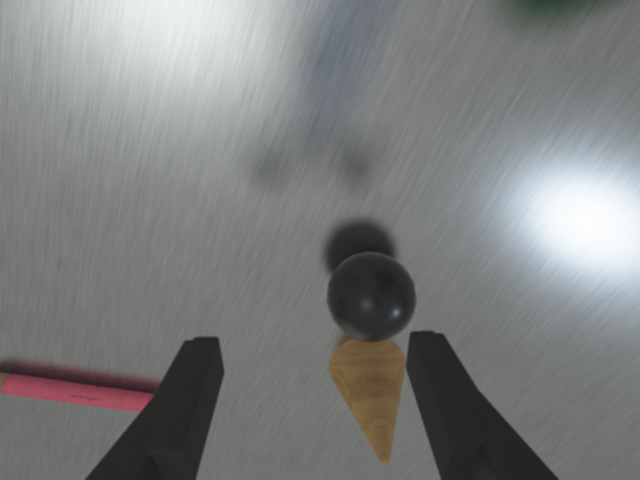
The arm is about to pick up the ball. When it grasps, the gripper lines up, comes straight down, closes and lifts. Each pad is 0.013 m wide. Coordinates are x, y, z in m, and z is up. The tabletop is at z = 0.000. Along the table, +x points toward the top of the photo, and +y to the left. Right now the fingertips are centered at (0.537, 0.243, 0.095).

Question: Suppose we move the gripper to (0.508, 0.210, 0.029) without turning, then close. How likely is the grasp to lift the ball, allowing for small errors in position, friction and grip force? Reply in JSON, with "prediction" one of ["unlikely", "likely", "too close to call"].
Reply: {"prediction": "too close to call"}

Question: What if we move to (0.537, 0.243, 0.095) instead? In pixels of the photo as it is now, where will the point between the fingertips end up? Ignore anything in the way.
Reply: (315, 352)

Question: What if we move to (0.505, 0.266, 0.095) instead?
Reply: (251, 422)

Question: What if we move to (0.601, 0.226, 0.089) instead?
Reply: (381, 143)

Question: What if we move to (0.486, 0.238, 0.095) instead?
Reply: (330, 455)
